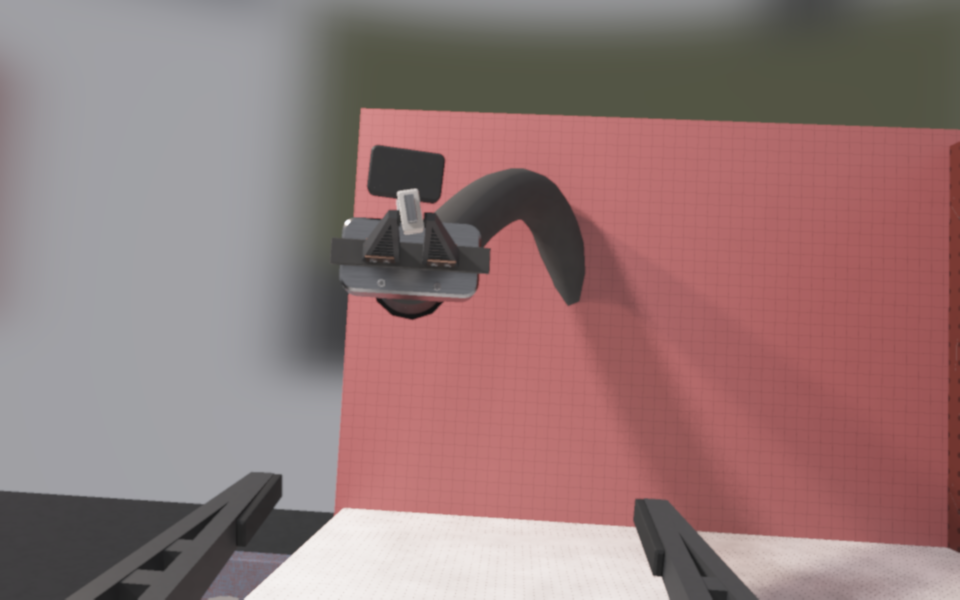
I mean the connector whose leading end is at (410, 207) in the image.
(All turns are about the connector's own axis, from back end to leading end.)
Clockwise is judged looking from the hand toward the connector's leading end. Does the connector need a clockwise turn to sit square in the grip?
no
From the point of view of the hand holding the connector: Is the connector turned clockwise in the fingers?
yes
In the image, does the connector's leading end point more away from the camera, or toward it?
toward
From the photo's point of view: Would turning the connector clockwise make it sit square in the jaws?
yes
